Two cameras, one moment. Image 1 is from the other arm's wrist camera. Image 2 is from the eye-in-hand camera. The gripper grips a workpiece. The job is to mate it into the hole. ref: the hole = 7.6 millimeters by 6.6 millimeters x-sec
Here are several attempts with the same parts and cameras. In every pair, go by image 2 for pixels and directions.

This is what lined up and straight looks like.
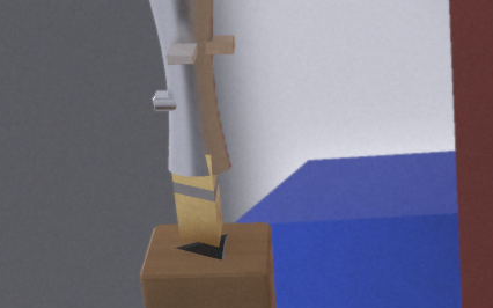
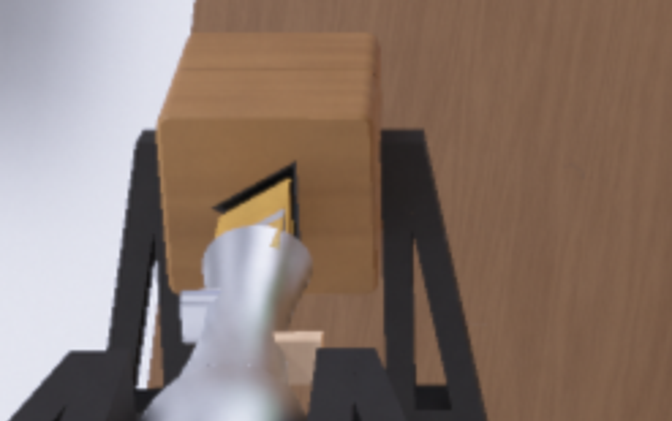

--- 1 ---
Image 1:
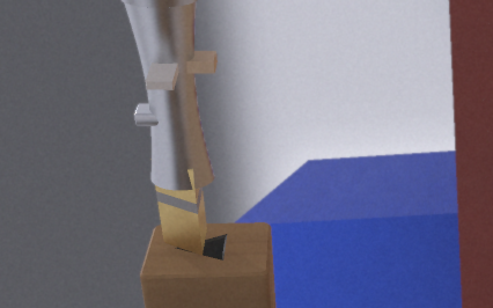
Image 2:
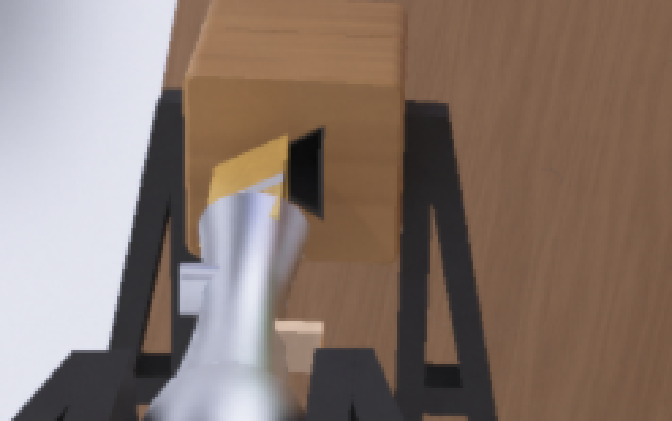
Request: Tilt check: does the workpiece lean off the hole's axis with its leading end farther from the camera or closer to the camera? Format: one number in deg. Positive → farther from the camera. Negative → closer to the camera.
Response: -7
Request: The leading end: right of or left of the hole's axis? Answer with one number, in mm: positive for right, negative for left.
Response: -3
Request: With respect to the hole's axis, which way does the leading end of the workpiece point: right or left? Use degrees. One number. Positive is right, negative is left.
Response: -2
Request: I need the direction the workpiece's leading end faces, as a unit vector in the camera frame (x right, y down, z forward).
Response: [-0.08, -0.57, 0.82]
